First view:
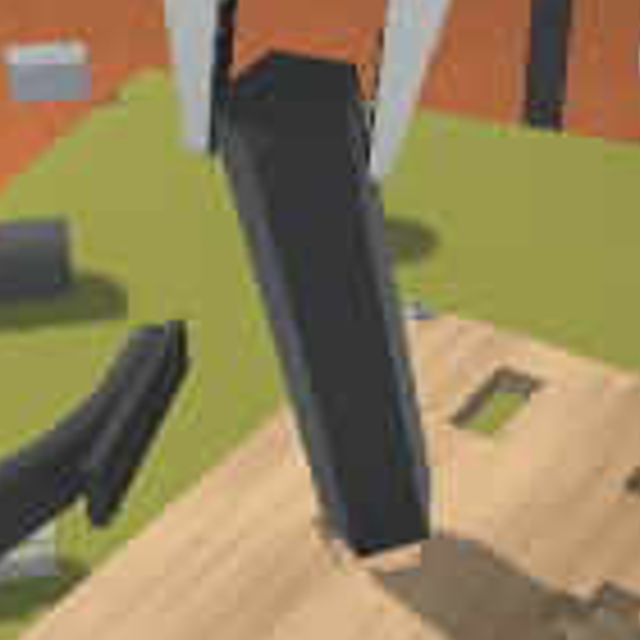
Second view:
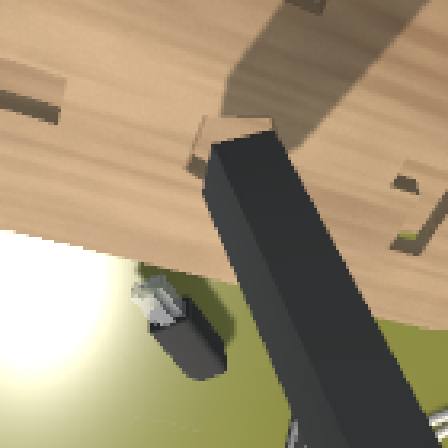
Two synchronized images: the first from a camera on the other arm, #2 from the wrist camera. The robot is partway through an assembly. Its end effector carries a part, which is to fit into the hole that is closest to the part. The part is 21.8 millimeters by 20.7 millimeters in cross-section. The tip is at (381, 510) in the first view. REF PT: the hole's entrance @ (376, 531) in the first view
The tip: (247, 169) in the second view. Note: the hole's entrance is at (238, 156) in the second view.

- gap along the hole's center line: 7.1 mm
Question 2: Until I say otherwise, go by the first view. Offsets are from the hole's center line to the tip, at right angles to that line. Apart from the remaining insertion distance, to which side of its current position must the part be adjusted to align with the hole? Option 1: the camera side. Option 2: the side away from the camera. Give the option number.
2
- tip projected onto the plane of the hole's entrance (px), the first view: (380, 539)
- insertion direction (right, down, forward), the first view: [-0.04, 0.84, 0.54]
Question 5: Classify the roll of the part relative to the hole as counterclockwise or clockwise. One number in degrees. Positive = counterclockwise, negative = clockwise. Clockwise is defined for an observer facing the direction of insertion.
8.0
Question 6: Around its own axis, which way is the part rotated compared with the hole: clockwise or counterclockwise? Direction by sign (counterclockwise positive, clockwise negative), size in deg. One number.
8.0
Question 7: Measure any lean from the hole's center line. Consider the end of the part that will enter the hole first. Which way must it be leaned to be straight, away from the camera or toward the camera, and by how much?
Toward the camera, 13.9°
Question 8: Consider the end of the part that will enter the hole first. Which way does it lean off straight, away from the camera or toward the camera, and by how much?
Away from the camera, 13.9°
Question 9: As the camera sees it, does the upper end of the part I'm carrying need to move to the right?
Yes
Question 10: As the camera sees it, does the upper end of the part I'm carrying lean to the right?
No
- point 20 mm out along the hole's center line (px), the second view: (241, 210)
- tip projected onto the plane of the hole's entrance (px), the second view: (246, 151)
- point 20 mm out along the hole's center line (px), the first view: (377, 449)
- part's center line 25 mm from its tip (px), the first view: (362, 428)
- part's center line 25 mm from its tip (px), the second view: (285, 248)
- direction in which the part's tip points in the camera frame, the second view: [-0.40, -0.74, 0.53]
